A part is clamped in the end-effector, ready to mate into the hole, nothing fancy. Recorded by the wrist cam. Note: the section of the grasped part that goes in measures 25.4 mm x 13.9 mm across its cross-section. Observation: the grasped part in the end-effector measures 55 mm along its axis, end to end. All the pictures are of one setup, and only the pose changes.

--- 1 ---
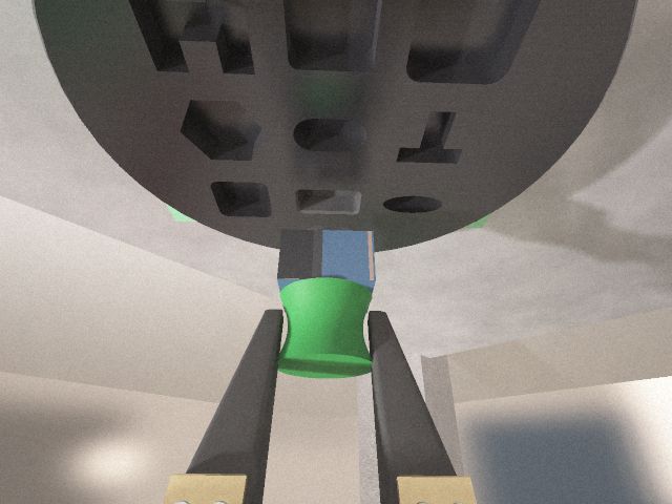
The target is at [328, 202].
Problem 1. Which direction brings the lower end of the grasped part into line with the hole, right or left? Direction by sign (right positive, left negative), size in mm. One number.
0.0

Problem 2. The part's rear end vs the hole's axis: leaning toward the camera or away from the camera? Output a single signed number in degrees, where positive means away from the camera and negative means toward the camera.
0

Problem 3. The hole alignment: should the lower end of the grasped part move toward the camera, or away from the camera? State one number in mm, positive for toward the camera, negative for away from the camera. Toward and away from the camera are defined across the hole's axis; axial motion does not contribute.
0.0

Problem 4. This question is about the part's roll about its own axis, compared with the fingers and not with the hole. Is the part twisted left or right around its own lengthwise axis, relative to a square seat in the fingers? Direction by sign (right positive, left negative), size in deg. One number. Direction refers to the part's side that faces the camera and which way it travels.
0
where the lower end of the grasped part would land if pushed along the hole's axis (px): [328, 202]

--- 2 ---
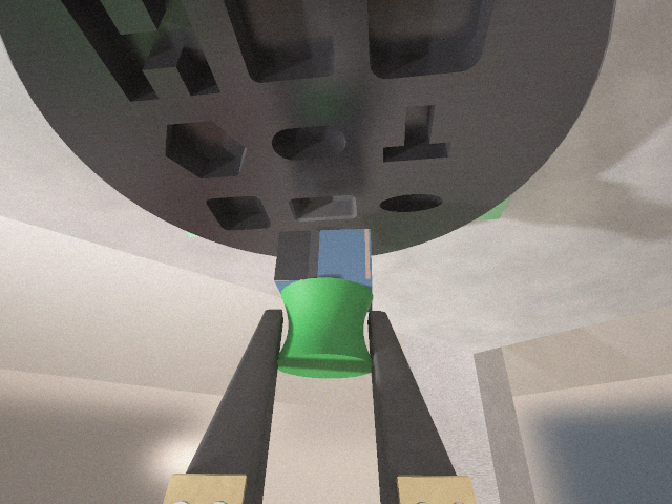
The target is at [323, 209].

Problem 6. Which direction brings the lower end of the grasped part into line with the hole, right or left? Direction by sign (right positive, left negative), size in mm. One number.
-2.7

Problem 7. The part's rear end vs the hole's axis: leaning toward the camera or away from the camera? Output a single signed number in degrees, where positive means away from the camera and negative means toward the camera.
0

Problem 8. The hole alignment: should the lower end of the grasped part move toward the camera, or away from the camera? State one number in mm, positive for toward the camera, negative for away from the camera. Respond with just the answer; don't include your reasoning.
0.3

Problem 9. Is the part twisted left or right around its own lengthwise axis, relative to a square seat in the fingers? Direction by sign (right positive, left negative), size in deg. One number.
-7
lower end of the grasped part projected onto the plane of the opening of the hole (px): [330, 209]

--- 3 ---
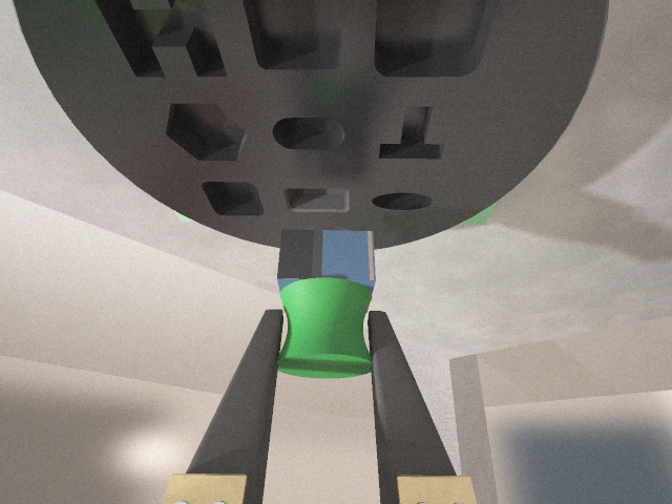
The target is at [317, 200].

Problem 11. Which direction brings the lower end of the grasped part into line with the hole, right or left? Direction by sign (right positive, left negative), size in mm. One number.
-5.4

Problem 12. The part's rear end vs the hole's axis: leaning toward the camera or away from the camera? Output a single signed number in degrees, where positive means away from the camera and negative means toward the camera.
0

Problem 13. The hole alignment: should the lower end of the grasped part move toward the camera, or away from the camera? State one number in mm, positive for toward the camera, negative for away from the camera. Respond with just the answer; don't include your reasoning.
-1.0

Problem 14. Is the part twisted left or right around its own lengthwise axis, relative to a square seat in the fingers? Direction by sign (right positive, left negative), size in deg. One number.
0
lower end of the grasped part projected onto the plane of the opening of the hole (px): [329, 200]

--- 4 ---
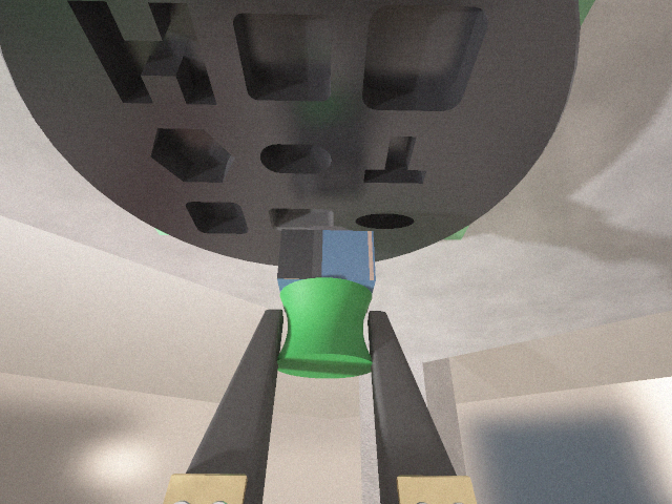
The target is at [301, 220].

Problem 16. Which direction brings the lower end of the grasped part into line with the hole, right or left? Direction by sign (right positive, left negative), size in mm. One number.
-11.1

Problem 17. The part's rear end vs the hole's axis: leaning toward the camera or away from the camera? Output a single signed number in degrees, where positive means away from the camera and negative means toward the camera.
0

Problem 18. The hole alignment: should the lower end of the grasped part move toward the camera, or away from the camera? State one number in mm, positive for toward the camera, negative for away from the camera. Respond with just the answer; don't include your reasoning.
-7.8

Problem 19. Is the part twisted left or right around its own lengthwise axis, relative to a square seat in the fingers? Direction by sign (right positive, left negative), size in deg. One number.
0
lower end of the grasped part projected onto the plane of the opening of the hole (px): [328, 210]

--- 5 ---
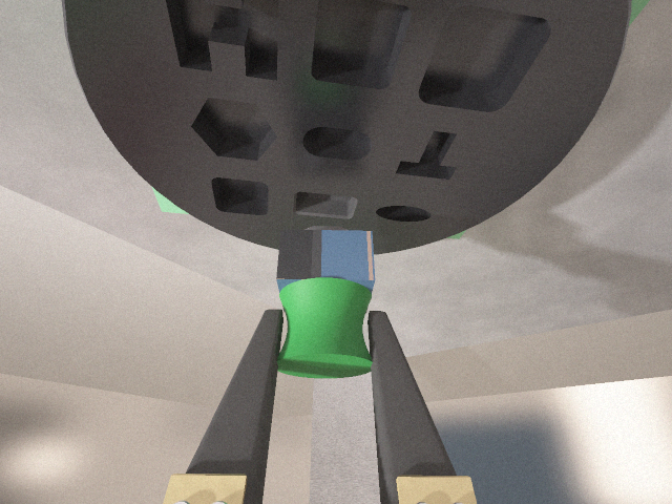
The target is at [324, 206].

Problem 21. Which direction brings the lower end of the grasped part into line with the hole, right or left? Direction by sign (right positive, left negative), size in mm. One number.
-1.0

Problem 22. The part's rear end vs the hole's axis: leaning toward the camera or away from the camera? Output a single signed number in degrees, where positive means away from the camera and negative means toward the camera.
0

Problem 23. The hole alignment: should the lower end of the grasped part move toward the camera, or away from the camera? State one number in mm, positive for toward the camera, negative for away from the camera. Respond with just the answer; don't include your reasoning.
-5.8

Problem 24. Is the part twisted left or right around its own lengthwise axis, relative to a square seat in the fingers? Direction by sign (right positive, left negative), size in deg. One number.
0
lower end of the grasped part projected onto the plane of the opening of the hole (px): [327, 197]

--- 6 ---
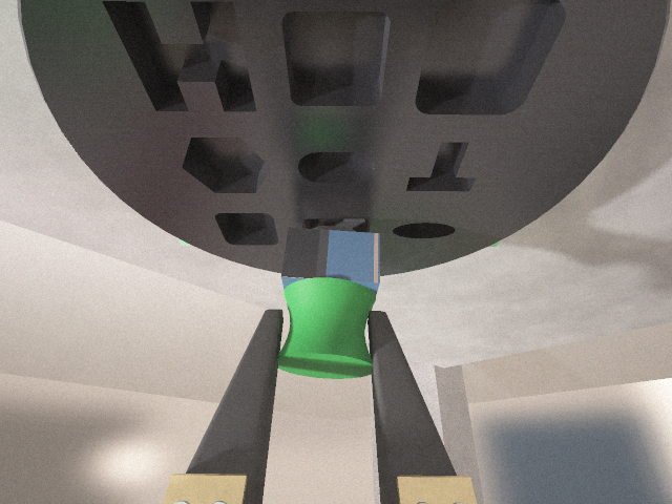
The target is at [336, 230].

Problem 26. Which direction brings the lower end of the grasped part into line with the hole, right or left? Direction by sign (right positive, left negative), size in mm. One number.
0.6

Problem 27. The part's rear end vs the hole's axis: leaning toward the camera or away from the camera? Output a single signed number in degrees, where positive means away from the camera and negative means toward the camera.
0

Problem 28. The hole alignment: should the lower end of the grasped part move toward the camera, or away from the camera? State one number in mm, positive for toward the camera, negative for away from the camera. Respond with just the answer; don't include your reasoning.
-2.0

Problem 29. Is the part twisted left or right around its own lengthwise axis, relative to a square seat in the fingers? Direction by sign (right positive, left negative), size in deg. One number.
0
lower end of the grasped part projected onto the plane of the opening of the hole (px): [334, 227]

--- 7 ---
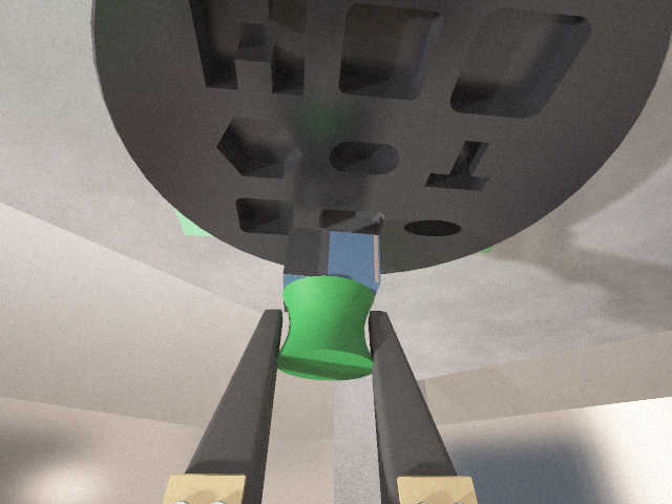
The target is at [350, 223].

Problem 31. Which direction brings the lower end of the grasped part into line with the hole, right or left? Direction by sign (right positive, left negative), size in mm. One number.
8.1

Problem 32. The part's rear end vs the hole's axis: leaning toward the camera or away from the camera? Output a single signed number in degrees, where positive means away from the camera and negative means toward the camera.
0

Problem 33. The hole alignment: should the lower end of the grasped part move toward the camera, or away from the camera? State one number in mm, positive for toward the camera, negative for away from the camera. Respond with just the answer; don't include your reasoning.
-3.3

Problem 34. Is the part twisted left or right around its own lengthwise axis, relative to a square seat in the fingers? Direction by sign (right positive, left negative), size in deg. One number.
4
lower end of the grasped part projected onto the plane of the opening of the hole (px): [332, 218]

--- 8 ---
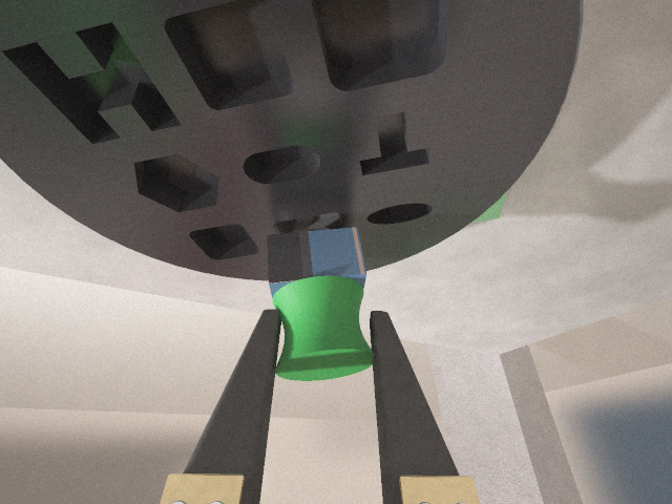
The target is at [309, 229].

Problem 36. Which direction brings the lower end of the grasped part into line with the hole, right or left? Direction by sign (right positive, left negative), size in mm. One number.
-0.5

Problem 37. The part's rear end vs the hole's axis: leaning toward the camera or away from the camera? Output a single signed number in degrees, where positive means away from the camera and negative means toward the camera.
-1

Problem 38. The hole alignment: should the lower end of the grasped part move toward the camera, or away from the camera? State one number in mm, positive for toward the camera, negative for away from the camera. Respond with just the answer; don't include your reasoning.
2.2

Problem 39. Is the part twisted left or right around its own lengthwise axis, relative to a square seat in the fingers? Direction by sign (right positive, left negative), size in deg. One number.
0
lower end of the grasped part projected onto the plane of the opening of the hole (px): [311, 232]
